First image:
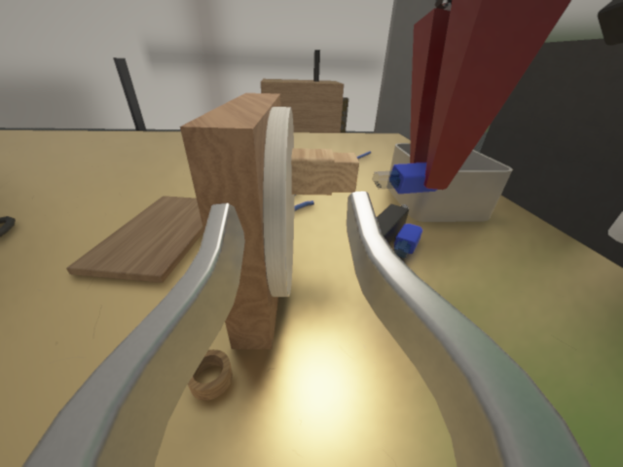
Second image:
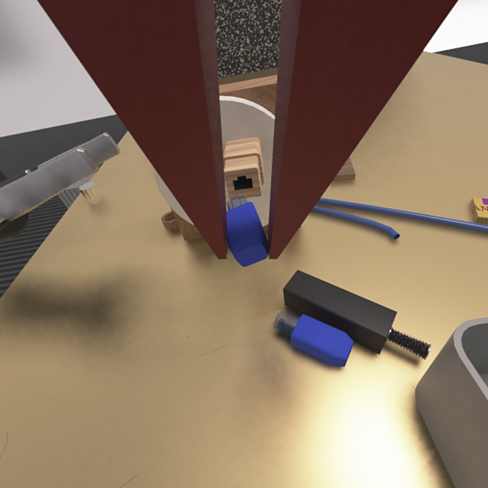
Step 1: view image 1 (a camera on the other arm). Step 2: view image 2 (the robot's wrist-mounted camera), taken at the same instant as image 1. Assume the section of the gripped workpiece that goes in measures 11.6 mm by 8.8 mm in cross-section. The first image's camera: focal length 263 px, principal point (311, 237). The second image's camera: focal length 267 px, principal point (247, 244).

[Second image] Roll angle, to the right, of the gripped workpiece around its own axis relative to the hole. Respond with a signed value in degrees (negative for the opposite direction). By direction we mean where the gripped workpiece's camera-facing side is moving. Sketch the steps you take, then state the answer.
Across its tip, its midline runs from (228, 206) to (246, 198)
Matched to the hole, that would run from (228, 204) to (246, 200)
So it's rolled about 12° to the left
Answer: -12

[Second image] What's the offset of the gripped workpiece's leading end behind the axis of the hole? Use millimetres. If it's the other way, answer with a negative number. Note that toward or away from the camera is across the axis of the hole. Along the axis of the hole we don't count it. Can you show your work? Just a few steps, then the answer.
The second image: tip at (237, 202), hole at (243, 184)
The first image: tip at (375, 180), hole at (354, 172)
Let g be the gap along the axis, d the offset away from the second image's camera, and s the offset to the right in the second image
s ≈ -2.7 mm
In the second image it looks 11.1 mm out along the axis: 0.5 g + 0.87 d + 0.01 s = 11.1
In the first image it looks 14.4 mm out along the axis: 0.98 g - 0.02 d - 0.19 s = 14.4
Solving: g = 14.3 mm, d = 4.6 mm
Answer: 4.6

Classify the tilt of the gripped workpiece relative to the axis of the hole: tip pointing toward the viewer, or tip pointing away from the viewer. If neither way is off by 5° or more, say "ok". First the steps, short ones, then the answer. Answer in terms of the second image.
Tip at (237, 202)
30 mm back along its center line: (245, 231)
If it were straight, that would be at (235, 234)
The difference has a component of 2.4 px toward the viewer
At about 1.44 px/mm, that's 2.4 / 1.44 = 1.7 mm
Its rear end leans asin(1.7 / 30) = 3° that way, so its tip points away from the viewer
Answer: ok
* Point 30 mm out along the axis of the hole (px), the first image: (398, 173)
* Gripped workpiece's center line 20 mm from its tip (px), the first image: (402, 178)
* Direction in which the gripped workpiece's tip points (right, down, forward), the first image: [-0.98, 0.10, -0.18]
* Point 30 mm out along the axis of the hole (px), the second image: (241, 211)
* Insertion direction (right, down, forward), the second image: [0.01, -0.68, 0.74]
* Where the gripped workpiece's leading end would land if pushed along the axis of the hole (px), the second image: (238, 190)
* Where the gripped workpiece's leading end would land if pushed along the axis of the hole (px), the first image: (355, 180)

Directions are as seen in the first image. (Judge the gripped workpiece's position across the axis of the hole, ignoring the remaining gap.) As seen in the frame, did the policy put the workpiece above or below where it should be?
Below

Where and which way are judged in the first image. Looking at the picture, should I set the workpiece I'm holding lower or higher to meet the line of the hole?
higher
